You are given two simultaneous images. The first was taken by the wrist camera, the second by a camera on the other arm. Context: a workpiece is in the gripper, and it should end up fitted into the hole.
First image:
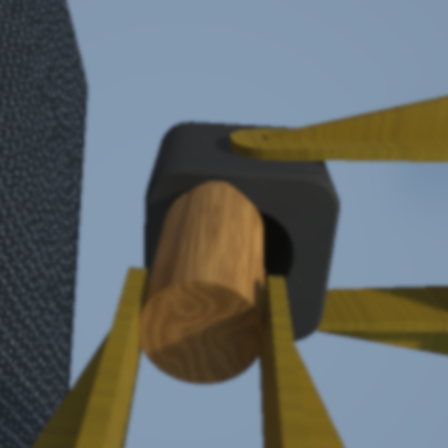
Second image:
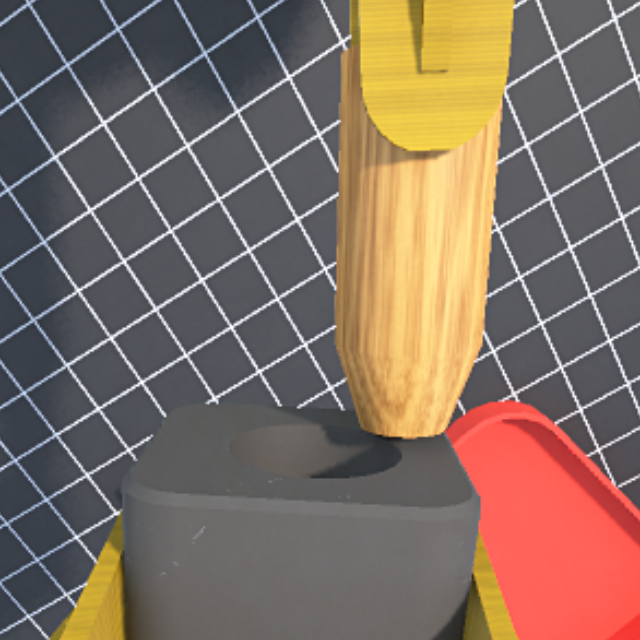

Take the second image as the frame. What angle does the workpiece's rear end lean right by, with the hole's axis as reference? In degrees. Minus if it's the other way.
-2.6

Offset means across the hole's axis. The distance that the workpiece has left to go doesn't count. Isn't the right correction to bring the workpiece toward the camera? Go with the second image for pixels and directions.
Yes

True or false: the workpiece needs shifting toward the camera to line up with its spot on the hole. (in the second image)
True

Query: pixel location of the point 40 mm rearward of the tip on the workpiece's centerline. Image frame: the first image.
(203, 308)

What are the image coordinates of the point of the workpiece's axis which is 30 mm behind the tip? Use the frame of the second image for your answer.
(414, 204)

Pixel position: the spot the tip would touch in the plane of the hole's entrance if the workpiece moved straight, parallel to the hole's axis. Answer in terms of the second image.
(401, 438)

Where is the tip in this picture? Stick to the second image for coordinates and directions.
(402, 426)

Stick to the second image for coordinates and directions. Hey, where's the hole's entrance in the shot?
(314, 448)

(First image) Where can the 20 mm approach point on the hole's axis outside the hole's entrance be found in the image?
(244, 300)

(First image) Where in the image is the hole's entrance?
(242, 255)

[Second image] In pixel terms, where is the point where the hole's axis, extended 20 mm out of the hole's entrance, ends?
(323, 299)

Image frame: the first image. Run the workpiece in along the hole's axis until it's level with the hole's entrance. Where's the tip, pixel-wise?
(216, 203)

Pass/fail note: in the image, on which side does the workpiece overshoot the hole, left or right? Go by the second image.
Right

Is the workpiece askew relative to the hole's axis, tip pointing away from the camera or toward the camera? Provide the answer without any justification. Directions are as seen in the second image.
Toward

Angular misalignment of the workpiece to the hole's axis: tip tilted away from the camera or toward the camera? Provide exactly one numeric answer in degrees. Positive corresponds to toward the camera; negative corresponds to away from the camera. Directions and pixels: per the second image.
1.5

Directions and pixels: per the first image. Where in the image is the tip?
(215, 206)

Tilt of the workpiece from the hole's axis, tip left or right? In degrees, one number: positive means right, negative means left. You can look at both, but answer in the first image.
1.9

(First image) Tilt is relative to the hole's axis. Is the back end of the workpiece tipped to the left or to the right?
left

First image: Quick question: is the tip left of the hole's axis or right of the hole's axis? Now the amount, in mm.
Left, 5.9 mm

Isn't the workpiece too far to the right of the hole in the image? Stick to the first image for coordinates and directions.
No
